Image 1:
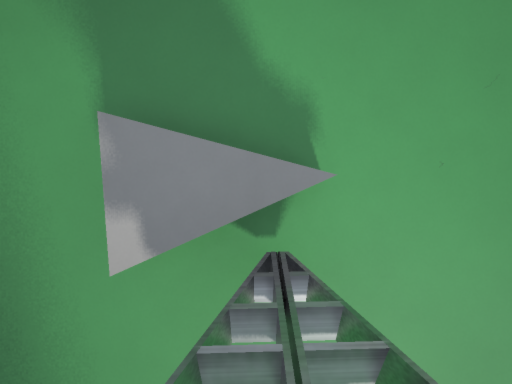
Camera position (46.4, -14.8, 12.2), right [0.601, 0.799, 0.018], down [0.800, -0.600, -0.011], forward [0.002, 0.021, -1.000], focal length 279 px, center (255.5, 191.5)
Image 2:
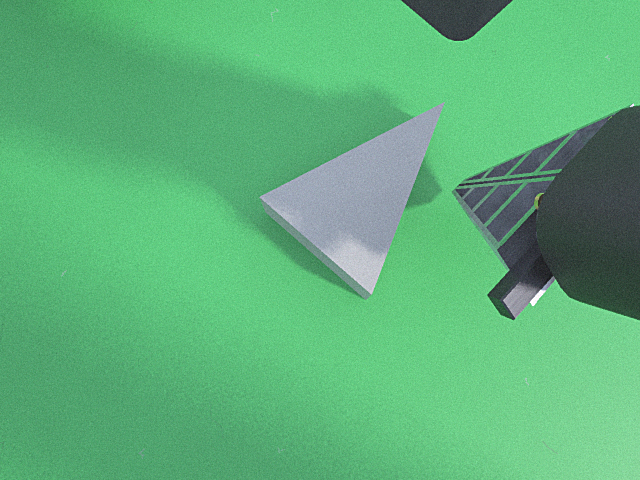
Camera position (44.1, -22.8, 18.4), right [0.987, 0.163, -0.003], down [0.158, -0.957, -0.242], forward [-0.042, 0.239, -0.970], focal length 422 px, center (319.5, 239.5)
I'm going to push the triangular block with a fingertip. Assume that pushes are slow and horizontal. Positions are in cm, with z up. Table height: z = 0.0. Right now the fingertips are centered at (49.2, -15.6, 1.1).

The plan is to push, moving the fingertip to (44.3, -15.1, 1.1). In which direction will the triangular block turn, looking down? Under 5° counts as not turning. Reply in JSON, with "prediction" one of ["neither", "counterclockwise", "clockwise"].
{"prediction": "counterclockwise"}

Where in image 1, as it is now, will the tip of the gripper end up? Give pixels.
(214, 155)

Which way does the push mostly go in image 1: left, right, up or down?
up

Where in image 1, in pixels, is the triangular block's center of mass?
(188, 187)

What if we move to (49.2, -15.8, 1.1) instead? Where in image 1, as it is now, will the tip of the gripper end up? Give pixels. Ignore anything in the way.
(272, 265)

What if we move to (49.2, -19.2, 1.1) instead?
(204, 316)

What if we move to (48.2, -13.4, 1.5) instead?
(308, 208)

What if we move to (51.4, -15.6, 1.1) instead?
(310, 306)
